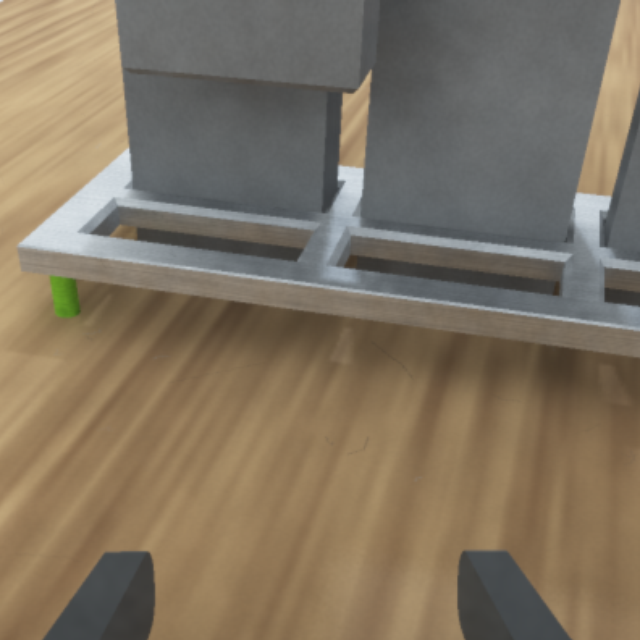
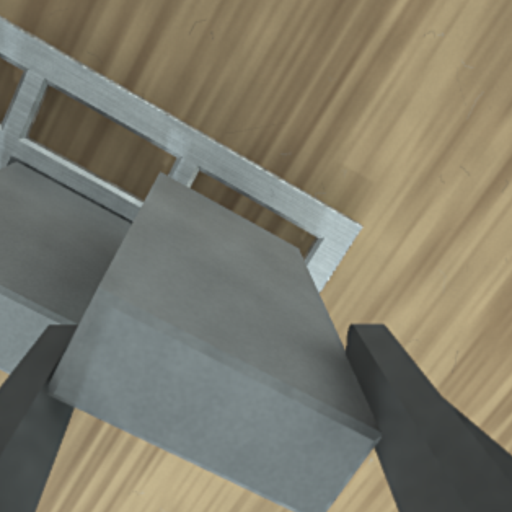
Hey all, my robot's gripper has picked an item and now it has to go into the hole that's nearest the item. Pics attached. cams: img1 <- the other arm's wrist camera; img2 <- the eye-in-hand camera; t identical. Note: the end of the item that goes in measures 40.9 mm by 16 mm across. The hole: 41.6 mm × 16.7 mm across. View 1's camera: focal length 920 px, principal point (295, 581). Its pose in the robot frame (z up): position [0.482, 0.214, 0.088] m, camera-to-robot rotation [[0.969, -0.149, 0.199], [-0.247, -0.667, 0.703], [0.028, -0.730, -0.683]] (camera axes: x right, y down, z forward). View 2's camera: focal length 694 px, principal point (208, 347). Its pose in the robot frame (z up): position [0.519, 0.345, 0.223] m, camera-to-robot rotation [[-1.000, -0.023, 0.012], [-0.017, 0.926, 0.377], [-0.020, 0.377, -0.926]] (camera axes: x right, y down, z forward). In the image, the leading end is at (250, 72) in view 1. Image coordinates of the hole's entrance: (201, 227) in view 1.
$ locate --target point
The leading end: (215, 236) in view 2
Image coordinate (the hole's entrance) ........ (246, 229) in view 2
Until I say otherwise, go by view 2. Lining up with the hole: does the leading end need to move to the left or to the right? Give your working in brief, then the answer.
Leading end at (215, 236), hole at (246, 229)
Gap along the axis ≈ 28.1 mm
Pushed straight in, it lands at (216, 215)
Its miss has a component of 29.6 px to the left
Scale that way ≈ 3.32 px/mm
Offset = 29.6 / 3.32 = 8.9 mm
=> Right
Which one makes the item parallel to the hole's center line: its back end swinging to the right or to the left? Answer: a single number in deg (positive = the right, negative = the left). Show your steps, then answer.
Leading end at (215, 236)
50 mm back along its center line: (215, 294)
If it were straight, that would be at (213, 295)
The difference has a component of 2.6 px to the right
At about 5.11 px/mm, that's 2.6 / 5.11 = 0.5 mm
Its back end leans asin(0.5 / 50) = 1° that way, so its leading end points to the left
=> -1
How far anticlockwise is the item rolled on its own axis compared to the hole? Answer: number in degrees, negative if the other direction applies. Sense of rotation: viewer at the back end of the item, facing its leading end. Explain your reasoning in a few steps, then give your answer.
Across its leading end, its midline runs from (150, 200) to (279, 271)
Matched to the hole, that would run from (150, 200) to (278, 271)
So it's rolled about 0°
=> 0
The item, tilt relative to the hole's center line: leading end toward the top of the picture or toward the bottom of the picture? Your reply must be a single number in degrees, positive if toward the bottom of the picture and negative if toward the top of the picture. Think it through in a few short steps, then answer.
Leading end at (215, 236)
50 mm back along its center line: (215, 294)
If it were straight, that would be at (213, 295)
The difference has a component of 1.1 px toward the top of the picture
At about 4.88 px/mm, that's 1.1 / 4.88 = 0.2 mm
Its back end leans asin(0.2 / 50) = 0° that way
=> 0
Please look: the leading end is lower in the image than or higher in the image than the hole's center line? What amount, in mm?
4.3 mm higher
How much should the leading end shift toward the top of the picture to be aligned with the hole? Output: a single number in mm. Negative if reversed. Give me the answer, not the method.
-4.3
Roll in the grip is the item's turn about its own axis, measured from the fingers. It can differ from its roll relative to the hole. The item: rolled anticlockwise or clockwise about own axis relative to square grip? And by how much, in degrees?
29 deg clockwise
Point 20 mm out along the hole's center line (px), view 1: (197, 117)
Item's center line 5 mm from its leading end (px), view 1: (250, 39)
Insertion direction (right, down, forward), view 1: [-0.03, 0.73, 0.68]
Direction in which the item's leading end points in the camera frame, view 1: [-0.02, 0.73, 0.69]
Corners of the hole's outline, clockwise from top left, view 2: (199, 170), (319, 239), (290, 285), (172, 220)
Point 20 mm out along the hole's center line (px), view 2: (248, 245)
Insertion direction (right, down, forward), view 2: [0.02, -0.38, 0.93]
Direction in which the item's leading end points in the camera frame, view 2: [0.01, -0.37, 0.93]
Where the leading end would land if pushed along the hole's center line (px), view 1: (251, 232)
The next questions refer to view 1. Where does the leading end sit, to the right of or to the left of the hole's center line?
Right
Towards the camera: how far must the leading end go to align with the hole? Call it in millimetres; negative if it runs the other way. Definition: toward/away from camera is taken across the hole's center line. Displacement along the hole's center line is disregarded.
-2.4
